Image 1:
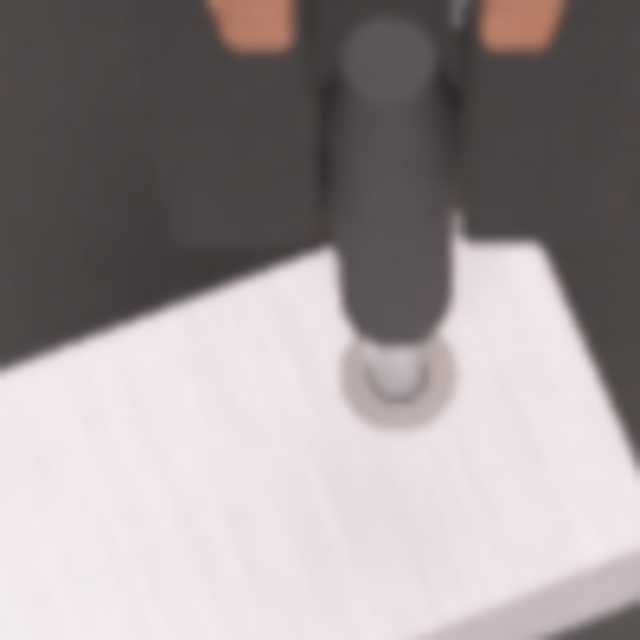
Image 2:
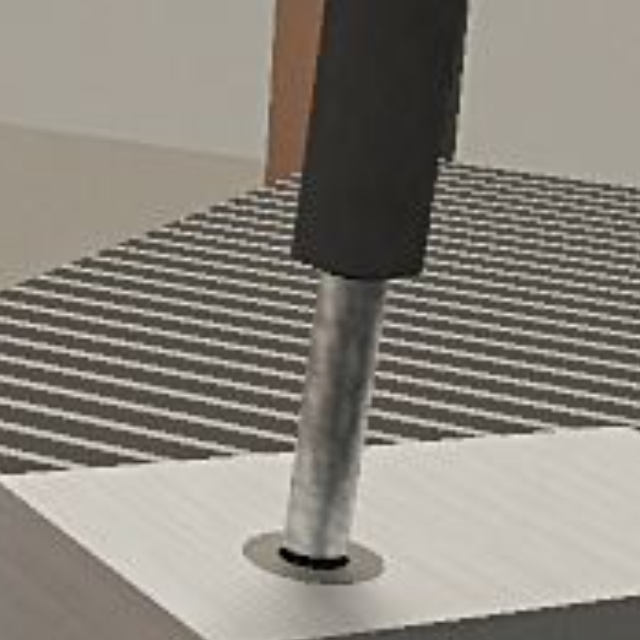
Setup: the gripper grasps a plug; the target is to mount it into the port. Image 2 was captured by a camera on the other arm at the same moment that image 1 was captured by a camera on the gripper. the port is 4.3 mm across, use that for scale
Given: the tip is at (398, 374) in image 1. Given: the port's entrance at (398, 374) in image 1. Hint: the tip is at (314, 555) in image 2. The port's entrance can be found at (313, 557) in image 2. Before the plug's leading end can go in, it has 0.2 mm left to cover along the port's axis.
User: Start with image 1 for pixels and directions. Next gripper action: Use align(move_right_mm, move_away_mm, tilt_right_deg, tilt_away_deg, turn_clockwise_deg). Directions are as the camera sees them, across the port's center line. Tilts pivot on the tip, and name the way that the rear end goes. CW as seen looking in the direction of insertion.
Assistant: align(0.0, 0.0, 0, 0, 0)
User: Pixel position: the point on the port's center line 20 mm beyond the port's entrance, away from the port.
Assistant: (397, 285)
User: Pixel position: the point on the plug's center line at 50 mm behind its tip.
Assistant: (390, 109)
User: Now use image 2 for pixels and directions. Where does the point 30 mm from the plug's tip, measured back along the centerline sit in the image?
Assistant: (387, 48)
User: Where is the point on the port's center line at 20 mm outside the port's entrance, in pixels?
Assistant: (359, 230)
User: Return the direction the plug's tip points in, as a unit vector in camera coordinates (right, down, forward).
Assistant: [-0.10, 0.93, 0.36]
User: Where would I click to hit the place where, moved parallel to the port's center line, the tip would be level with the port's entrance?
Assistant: (313, 557)
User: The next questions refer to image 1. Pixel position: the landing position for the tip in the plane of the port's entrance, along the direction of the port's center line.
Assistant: (398, 374)
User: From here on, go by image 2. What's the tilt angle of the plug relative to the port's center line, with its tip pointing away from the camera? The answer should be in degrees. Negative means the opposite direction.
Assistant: 0
